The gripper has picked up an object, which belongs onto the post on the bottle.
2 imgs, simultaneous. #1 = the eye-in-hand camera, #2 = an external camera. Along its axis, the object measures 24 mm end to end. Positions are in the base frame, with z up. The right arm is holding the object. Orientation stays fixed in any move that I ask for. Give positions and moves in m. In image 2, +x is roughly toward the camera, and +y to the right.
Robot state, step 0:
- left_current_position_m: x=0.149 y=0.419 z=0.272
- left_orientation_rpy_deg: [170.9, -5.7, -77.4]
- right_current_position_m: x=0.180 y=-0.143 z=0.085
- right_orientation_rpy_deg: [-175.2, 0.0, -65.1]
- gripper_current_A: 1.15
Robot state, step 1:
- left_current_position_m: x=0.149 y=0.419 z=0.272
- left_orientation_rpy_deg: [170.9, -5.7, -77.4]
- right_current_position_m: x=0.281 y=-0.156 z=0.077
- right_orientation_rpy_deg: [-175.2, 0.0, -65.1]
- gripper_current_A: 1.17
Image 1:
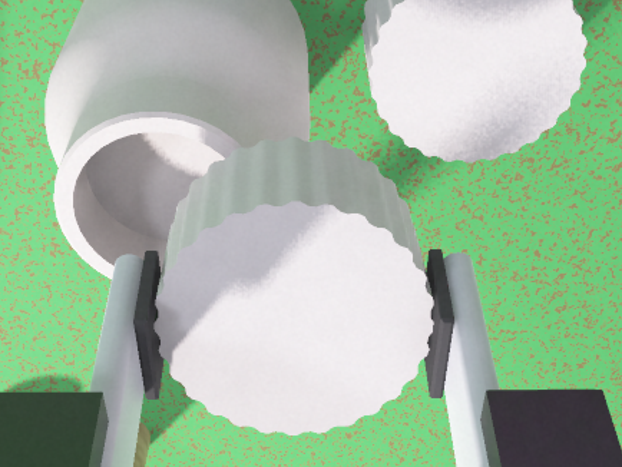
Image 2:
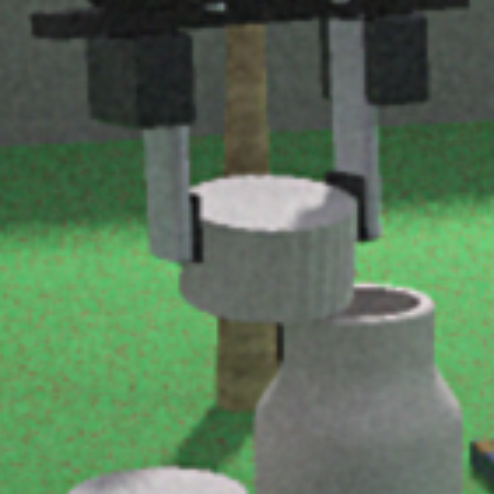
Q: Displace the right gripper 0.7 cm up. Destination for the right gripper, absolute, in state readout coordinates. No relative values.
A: x=0.281 y=-0.156 z=0.084
